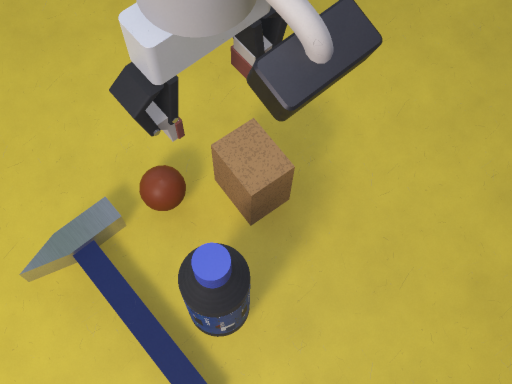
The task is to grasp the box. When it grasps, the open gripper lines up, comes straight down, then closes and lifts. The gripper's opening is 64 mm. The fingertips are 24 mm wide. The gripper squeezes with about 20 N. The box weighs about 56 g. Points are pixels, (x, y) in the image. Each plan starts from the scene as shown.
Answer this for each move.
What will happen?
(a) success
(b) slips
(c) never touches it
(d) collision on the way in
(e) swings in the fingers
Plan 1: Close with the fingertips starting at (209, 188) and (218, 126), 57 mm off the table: b
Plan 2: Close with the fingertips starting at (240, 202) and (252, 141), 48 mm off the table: d
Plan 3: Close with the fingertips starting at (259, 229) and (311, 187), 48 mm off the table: c
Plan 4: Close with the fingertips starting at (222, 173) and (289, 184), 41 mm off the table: d
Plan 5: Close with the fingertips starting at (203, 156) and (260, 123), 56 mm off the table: a
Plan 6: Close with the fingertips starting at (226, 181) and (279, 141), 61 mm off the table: a
